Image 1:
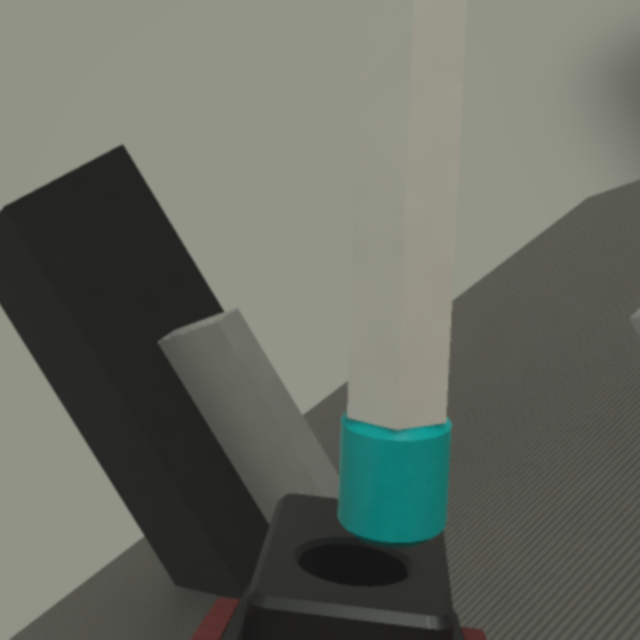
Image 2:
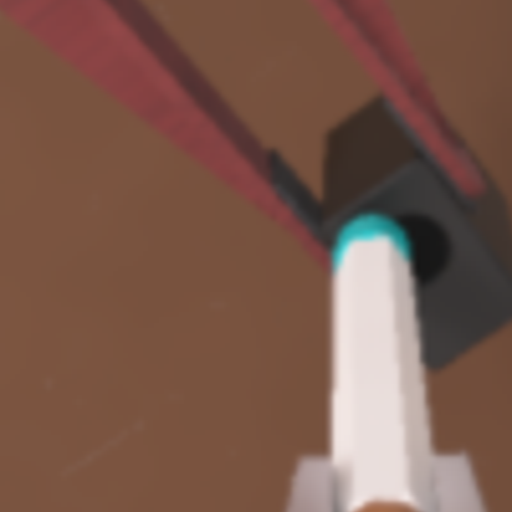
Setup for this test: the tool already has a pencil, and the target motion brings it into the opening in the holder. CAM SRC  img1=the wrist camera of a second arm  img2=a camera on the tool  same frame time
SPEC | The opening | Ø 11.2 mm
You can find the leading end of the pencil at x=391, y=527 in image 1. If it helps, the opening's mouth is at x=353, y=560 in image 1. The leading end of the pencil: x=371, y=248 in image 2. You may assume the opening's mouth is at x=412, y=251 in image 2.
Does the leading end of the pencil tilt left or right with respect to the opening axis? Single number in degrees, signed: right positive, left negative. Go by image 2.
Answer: -1
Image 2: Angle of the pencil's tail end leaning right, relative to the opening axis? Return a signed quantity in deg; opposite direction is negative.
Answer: 1
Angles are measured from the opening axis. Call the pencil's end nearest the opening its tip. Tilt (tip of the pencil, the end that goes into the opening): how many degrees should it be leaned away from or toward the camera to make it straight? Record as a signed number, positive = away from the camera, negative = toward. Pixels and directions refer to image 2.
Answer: -5°
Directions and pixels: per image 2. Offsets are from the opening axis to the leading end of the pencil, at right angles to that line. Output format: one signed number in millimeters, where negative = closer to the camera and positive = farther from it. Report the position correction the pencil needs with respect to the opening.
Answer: 3.0
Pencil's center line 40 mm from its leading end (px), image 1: x=408, y=108
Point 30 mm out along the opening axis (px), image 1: x=381, y=272
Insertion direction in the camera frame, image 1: [-0.09, 0.99, 0.12]
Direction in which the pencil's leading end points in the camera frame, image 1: [-0.02, 0.98, 0.18]
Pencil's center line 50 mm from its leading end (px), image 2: x=377, y=356
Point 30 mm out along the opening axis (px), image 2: x=418, y=328
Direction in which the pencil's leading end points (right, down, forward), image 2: [-0.01, -0.34, 0.94]
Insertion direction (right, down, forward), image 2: [0.00, -0.43, 0.90]
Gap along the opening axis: 6.1 mm
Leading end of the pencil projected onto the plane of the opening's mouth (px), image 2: x=371, y=234
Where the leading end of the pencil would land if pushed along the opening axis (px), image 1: x=385, y=588
